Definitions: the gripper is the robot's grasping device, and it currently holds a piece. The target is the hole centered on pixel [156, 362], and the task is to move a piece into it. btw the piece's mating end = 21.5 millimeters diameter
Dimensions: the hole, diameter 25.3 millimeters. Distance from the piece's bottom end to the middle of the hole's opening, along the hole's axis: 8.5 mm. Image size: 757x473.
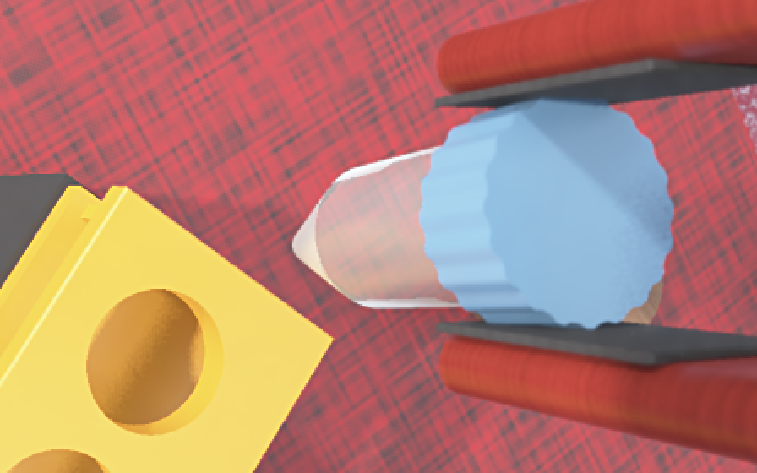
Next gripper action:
Tilt the piece's rear end 8° toward the bottom of the picture, pivoting on its tip. Move the piece 25.5 mm toward the bottom of the picture and 17.4 mm toward the viewer. Then slide it straight in.
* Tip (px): (306, 245)
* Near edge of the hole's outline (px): (88, 346)
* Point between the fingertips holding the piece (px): (504, 214)
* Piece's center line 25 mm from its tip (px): (402, 232)
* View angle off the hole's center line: 25°
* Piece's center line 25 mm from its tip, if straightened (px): (400, 256)
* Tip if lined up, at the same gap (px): (176, 371)
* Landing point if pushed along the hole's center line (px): (280, 242)
